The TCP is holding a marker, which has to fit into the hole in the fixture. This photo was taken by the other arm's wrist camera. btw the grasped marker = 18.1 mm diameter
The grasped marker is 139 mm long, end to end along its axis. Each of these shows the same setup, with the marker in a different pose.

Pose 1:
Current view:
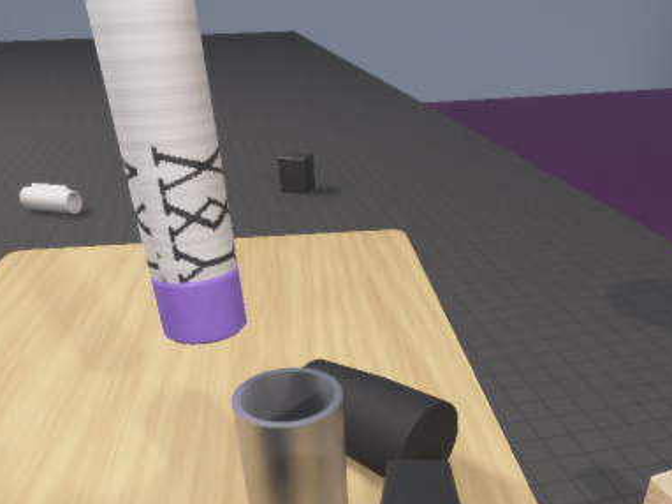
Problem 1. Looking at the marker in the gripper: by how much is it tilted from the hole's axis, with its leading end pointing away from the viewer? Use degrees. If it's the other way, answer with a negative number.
-4
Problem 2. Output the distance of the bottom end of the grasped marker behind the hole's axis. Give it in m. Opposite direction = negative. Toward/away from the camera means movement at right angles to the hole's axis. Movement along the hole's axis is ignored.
0.0241
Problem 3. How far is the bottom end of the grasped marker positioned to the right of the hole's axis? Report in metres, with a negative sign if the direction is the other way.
-0.0145
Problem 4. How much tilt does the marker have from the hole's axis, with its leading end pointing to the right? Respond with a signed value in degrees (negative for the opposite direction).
1
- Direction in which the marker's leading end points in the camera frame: [0.05, 0.86, 0.51]

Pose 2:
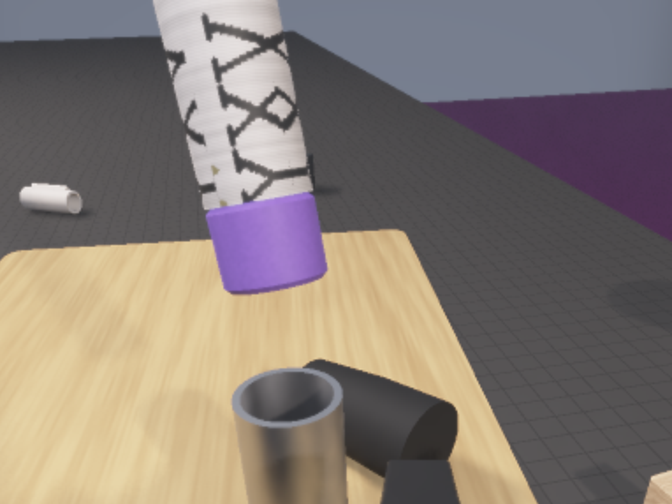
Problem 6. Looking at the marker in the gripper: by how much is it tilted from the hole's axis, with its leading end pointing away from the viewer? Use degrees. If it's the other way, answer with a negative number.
-15
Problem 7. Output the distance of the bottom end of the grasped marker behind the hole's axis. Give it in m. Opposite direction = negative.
-0.0042
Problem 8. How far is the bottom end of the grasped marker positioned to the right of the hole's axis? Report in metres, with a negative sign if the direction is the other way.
0.0004
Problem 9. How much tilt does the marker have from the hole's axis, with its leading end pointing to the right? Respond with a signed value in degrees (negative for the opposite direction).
6
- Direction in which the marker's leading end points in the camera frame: [0.16, 0.93, 0.34]

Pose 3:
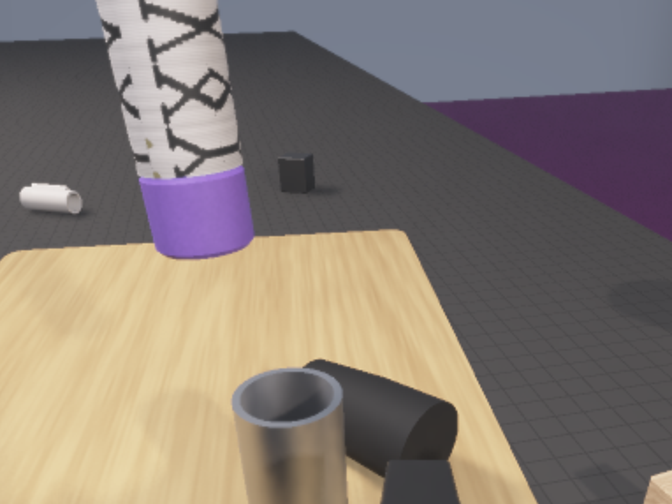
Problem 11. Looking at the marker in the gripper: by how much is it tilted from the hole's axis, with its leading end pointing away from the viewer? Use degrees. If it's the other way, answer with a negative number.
-4
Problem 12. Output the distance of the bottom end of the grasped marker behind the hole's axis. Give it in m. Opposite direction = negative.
0.0111
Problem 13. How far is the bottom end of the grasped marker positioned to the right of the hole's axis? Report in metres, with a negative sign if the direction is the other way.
-0.0113
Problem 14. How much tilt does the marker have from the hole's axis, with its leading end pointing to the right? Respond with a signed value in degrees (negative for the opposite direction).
2
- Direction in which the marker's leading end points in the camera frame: [0.06, 0.86, 0.51]

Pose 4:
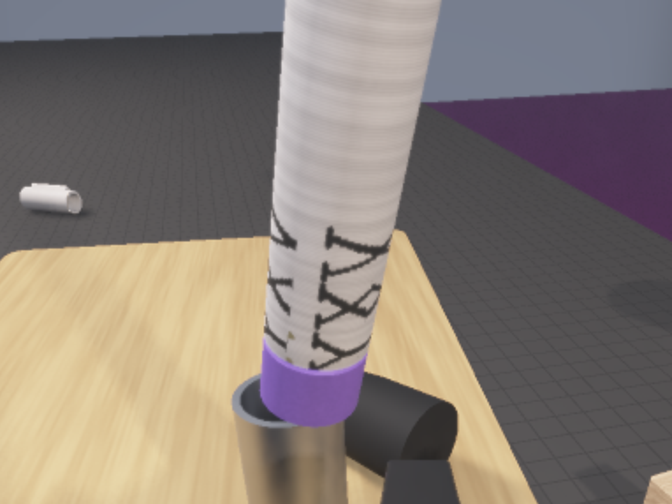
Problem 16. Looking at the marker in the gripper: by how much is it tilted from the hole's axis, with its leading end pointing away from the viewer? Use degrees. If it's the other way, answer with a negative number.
11
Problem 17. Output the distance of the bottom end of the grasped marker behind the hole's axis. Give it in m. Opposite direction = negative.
-0.0086
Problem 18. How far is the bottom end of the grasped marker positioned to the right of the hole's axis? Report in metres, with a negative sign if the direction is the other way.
0.0041
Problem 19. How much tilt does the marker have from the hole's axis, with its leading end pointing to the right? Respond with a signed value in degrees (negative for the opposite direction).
-9
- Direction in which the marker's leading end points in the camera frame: [-0.17, 0.71, 0.68]

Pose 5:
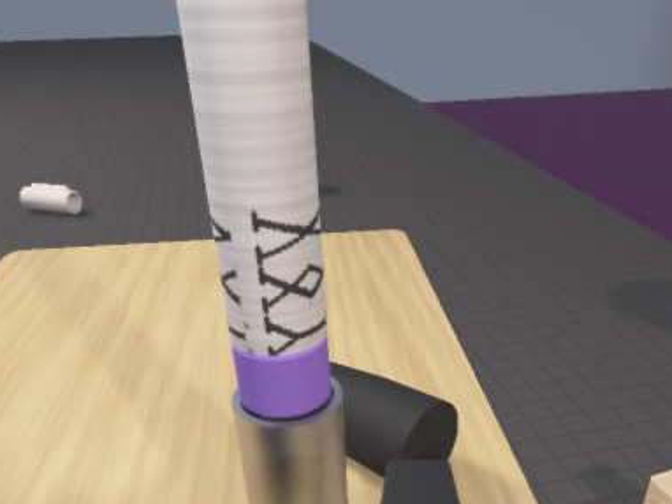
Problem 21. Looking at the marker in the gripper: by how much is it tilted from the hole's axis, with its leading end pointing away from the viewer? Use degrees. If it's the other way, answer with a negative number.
0
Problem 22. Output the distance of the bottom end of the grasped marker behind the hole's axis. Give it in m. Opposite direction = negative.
-0.0002
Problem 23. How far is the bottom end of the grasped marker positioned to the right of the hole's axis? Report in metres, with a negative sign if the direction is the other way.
-0.0002
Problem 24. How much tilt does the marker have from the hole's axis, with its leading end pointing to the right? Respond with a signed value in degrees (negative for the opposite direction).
0
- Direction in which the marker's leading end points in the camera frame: [0.02, 0.83, 0.56]

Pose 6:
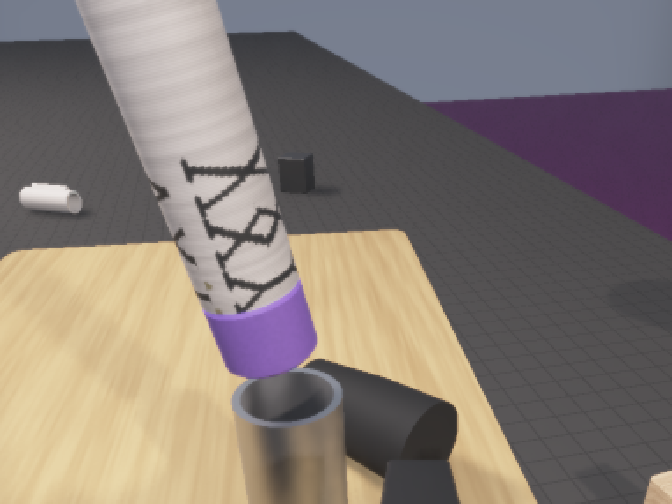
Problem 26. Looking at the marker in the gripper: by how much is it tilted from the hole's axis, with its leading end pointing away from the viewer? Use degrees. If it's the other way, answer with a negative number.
1
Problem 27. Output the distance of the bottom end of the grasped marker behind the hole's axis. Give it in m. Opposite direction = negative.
-0.0005
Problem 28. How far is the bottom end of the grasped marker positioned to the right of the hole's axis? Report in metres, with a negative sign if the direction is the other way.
-0.0018
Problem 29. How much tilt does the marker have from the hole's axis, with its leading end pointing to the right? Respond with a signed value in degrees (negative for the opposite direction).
11
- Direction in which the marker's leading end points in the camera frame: [0.20, 0.78, 0.59]

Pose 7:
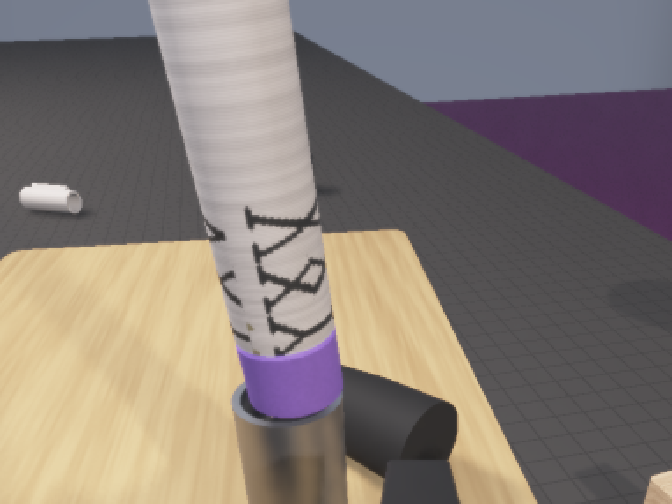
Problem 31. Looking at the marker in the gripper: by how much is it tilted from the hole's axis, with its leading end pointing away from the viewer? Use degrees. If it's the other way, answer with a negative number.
2
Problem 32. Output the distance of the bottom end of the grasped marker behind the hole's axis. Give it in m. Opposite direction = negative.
-0.0044
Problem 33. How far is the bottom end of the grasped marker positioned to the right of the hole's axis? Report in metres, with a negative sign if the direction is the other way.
0.0020
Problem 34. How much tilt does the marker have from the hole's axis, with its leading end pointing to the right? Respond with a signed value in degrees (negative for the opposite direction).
5
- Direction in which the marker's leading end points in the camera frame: [0.09, 0.79, 0.60]

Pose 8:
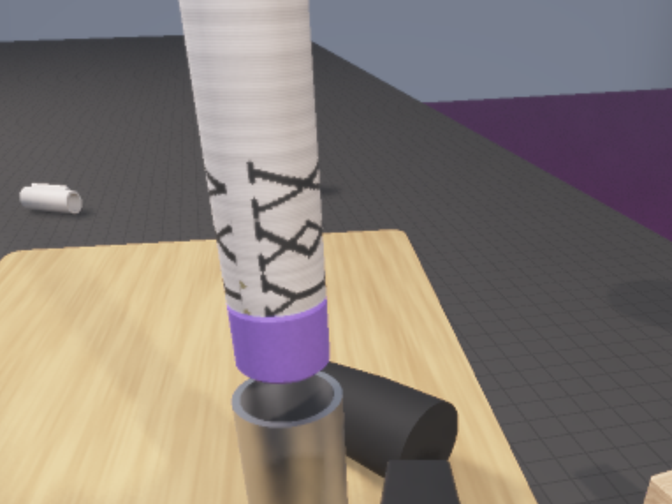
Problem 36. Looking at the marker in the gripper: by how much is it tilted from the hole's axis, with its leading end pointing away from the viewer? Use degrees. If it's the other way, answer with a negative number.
0
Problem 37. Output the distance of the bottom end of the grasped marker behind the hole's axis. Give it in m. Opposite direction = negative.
0.0000
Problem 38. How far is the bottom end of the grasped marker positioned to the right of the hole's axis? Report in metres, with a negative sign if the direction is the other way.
0.0000
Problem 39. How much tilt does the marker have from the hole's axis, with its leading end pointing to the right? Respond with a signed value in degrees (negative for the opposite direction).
0
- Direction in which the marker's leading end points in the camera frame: [0.01, 0.82, 0.57]
